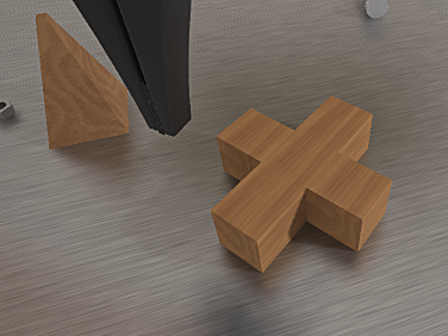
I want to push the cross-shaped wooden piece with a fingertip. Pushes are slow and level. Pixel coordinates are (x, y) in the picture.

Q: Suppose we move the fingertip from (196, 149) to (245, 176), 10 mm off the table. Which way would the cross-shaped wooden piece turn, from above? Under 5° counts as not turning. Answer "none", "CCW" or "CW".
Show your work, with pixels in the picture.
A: In the picture, it goes mostly right.
The center of mass is at (300, 175). Projected to the push's height, it's at (300, 180).
The push's line passes below the center of mass.
Pushing right, below the center of mass, turns it counterclockwise.
Answer: CCW
